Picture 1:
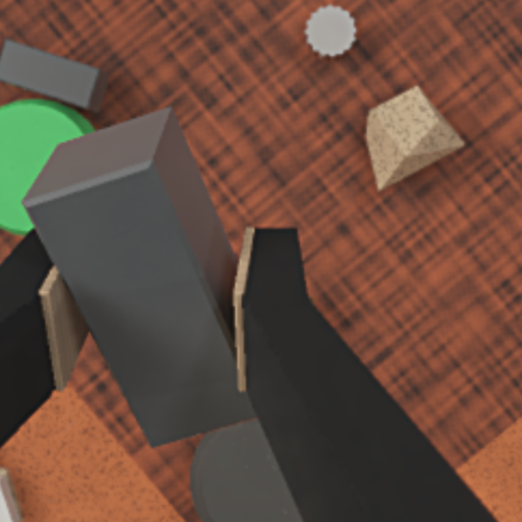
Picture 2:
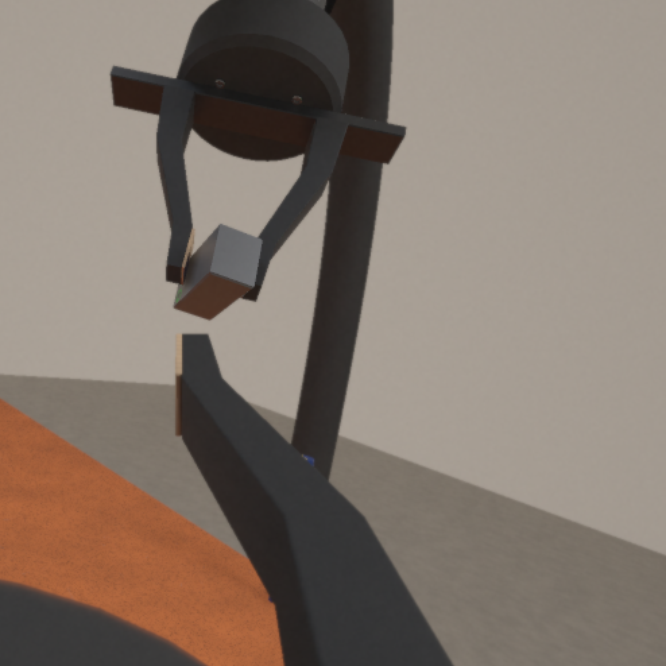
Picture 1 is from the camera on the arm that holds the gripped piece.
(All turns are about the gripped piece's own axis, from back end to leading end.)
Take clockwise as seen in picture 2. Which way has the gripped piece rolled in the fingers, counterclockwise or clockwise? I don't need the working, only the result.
clockwise

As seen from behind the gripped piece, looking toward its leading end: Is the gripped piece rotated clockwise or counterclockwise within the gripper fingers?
counterclockwise

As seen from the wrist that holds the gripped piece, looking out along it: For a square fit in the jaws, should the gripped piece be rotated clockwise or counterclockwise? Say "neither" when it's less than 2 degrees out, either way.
clockwise
